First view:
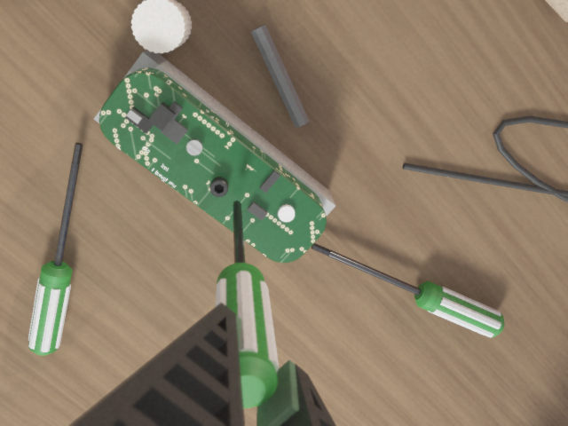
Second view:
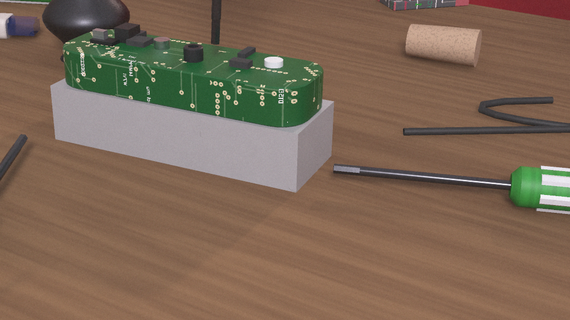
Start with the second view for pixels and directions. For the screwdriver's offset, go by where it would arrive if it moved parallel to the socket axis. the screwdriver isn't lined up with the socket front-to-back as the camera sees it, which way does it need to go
back, away from the camera
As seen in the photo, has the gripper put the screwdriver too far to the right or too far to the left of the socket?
It has put it too far to the right.
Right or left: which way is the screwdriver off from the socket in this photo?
It's off to the right.
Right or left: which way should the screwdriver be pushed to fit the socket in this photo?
It should be pushed to the left.
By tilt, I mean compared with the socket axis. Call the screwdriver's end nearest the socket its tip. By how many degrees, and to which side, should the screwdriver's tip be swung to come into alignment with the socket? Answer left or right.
2 degrees, right
